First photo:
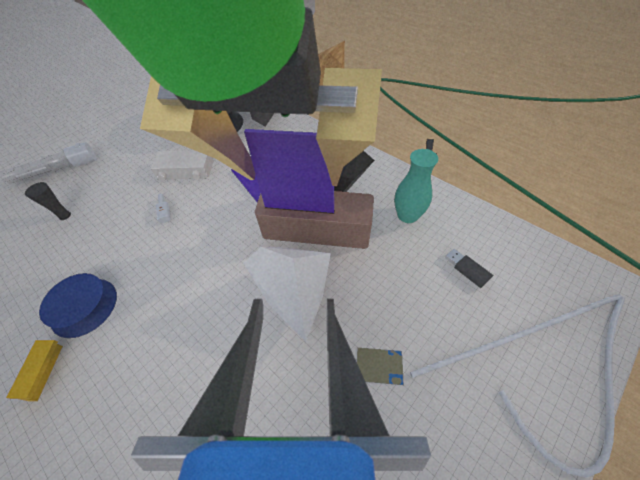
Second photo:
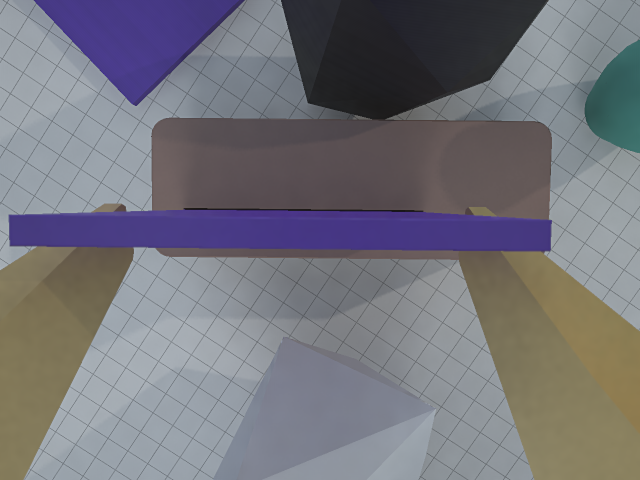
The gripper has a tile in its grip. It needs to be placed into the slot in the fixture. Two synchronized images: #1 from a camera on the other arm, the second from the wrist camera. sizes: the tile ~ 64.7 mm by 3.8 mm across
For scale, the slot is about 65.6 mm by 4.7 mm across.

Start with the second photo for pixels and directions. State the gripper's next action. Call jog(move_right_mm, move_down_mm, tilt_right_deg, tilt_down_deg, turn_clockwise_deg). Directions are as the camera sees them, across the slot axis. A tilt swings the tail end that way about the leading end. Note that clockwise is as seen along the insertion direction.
jog(0.0, 0.0, 0, 0, 0)
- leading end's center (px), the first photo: (299, 208)
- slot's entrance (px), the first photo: (299, 209)
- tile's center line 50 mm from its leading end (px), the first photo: (292, 165)
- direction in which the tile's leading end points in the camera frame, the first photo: [0.05, 0.56, 0.82]
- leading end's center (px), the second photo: (303, 217)
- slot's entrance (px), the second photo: (303, 217)
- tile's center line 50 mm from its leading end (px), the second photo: (293, 224)
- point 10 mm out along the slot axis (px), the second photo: (301, 218)
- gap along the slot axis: 1.0 mm
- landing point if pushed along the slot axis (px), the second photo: (303, 217)
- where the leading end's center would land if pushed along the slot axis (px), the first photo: (299, 209)

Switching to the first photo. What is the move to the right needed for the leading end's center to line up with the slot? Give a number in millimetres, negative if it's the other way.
0.0
